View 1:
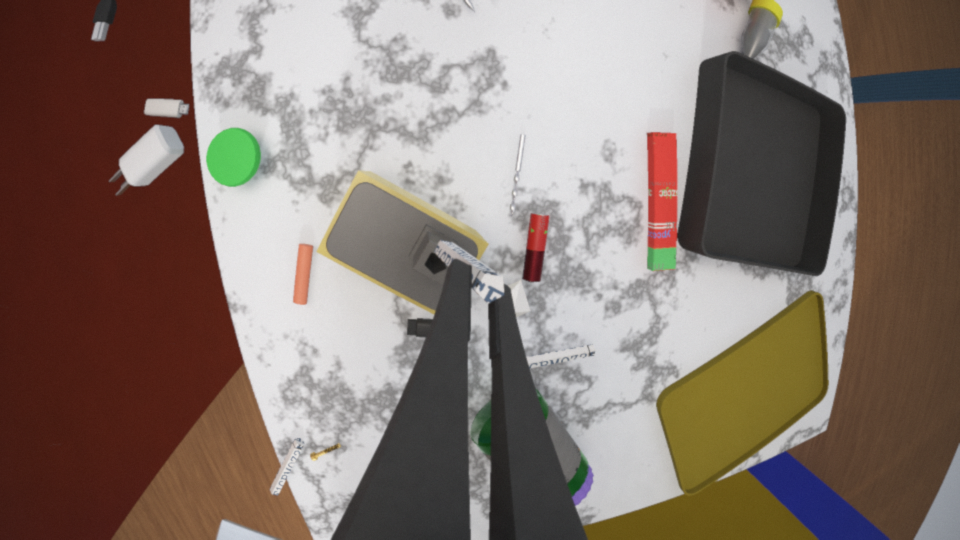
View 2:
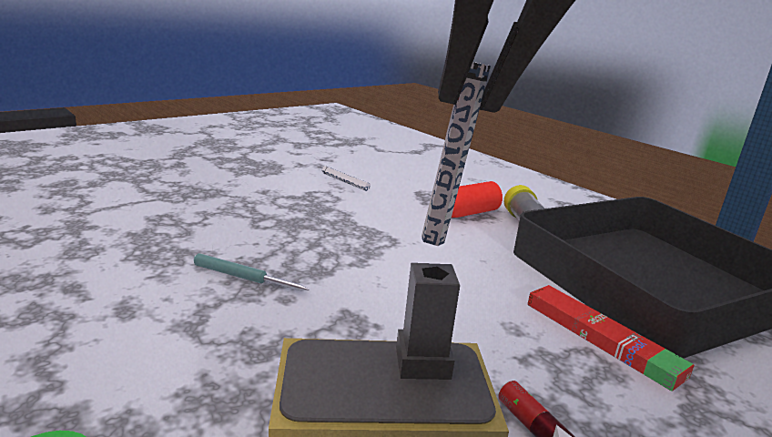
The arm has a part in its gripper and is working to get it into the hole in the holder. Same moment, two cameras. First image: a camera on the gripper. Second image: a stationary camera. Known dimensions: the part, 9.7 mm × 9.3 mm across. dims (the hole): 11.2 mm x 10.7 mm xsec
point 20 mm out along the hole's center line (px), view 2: [441, 226]
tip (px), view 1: [444, 250]

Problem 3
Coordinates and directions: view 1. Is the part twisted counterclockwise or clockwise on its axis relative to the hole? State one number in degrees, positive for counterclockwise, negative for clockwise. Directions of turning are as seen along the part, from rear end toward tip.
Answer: 0
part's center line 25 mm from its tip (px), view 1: [457, 260]
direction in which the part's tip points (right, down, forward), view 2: [-0.21, 0.93, 0.31]

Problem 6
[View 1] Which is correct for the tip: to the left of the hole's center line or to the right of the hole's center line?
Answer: right

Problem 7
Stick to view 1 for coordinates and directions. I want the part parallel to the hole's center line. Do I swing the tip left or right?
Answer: right

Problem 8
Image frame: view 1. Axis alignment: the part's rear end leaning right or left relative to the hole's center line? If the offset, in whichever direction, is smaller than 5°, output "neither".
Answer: right
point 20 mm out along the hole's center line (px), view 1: [437, 272]
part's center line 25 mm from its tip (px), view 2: [447, 181]

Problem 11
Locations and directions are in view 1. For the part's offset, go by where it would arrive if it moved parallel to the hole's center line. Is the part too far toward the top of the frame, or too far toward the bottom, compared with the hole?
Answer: Too far toward the top

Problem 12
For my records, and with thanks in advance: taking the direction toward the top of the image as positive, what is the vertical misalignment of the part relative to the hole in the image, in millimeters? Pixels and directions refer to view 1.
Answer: +8.1 mm
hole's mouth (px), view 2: [434, 273]
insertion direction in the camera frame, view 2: [-0.08, 0.92, 0.39]
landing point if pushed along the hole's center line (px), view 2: [429, 262]
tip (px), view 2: [432, 241]
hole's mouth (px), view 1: [436, 263]
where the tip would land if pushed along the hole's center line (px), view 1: [443, 246]
